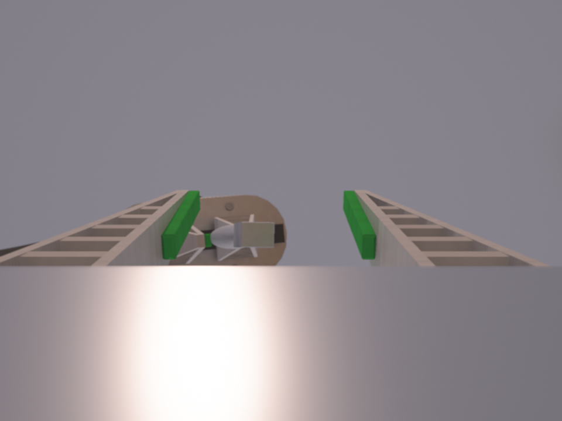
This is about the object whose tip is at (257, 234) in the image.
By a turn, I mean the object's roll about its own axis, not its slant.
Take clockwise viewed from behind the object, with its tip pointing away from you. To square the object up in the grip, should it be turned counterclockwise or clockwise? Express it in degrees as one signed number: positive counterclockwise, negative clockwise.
-6
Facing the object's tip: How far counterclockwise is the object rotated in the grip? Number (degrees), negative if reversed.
-6
